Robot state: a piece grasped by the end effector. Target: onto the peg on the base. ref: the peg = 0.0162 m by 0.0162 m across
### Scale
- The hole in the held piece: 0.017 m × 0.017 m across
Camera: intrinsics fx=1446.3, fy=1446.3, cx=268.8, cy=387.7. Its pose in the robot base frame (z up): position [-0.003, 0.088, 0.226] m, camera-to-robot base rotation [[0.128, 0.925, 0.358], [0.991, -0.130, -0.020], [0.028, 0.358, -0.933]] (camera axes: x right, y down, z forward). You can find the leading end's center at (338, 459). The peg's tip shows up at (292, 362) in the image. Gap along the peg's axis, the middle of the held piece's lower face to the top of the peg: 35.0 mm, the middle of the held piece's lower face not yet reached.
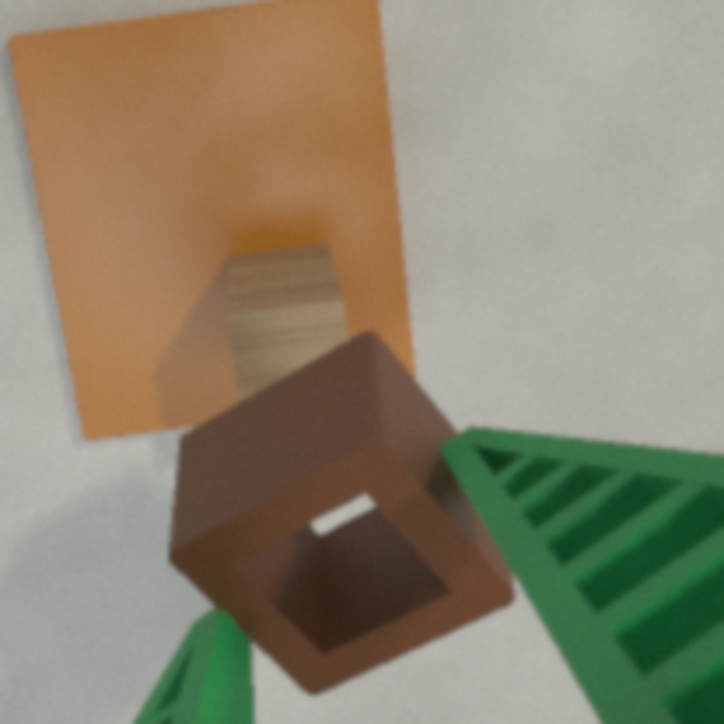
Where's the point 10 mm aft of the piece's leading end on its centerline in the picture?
(340, 516)
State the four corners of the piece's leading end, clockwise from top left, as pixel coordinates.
(173, 437), (371, 324), (499, 480), (309, 577)
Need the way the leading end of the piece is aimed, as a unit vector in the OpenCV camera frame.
[0.01, -0.60, 0.80]
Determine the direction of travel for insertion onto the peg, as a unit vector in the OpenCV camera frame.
[-0.03, -0.36, 0.93]
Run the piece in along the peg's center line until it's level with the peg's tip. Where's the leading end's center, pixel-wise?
(320, 358)
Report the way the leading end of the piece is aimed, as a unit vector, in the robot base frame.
[-0.27, 0.07, -0.96]
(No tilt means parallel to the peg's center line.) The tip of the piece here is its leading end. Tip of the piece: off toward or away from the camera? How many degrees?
Toward, 15.5°
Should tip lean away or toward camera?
away
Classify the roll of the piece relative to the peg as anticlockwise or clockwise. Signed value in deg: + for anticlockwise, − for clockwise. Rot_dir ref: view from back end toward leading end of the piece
28.6
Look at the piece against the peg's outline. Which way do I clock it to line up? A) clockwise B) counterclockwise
A
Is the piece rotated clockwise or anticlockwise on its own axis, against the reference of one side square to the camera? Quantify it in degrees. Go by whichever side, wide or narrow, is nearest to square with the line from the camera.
32.4° anticlockwise
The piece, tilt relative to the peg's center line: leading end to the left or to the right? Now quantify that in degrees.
4.6° right
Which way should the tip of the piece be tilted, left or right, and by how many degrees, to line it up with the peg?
Left, 4.6 degrees
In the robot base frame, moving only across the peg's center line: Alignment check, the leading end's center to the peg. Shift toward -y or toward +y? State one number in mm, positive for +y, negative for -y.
-3.9
